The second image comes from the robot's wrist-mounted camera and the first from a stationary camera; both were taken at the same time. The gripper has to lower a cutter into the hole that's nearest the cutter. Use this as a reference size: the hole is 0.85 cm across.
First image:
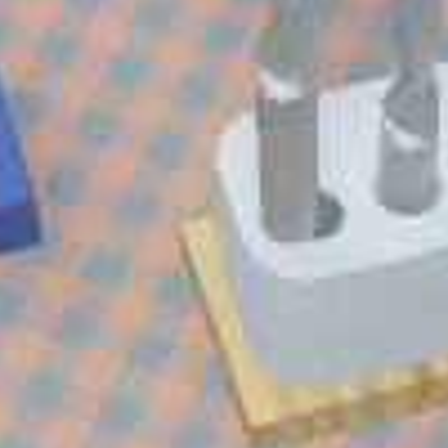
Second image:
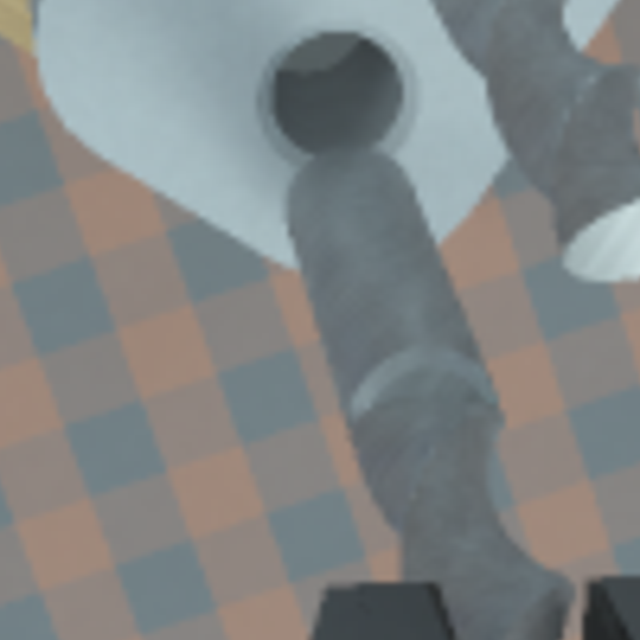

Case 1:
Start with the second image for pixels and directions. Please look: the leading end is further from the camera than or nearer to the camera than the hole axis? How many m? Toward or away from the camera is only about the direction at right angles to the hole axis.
further, 0.005 m
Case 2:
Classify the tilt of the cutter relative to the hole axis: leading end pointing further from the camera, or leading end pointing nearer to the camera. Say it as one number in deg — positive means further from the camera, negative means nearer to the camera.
0
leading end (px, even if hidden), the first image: x=290, y=223
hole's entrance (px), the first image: x=314, y=210
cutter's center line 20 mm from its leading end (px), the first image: x=287, y=139
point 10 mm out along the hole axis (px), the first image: x=313, y=169
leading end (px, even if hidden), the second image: x=348, y=203
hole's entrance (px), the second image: x=338, y=99
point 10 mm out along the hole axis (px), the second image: x=357, y=149
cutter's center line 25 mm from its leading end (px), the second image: x=401, y=354
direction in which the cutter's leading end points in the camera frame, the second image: [-0.12, -0.25, 0.96]
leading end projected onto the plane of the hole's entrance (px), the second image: x=342, y=185
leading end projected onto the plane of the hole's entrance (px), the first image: x=290, y=237
